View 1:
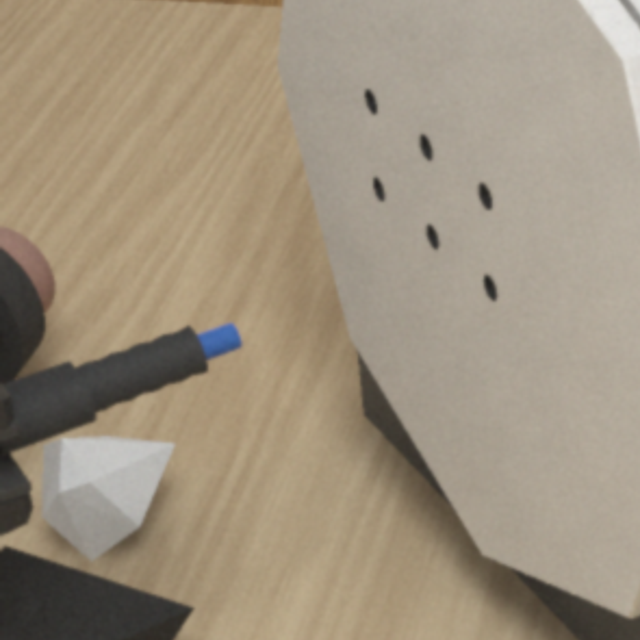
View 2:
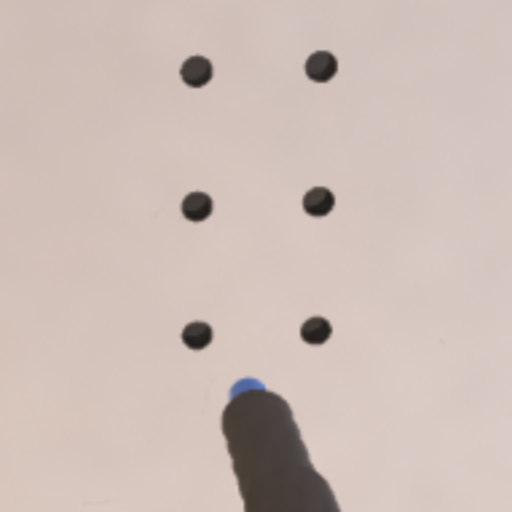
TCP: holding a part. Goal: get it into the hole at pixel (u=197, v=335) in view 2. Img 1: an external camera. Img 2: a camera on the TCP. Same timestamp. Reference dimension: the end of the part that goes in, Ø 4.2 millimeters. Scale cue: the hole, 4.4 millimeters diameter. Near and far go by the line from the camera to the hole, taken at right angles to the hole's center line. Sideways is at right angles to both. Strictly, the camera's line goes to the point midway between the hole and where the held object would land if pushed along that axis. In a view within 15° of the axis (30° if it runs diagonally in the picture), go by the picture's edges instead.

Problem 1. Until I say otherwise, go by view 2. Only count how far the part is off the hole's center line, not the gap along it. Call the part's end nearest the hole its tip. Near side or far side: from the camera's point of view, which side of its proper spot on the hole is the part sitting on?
Near side
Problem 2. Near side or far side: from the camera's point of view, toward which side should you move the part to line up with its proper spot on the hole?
Far side
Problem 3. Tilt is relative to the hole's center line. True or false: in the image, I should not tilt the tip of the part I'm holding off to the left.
False
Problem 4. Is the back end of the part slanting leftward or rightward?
It slants leftward.
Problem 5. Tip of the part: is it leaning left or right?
Right.
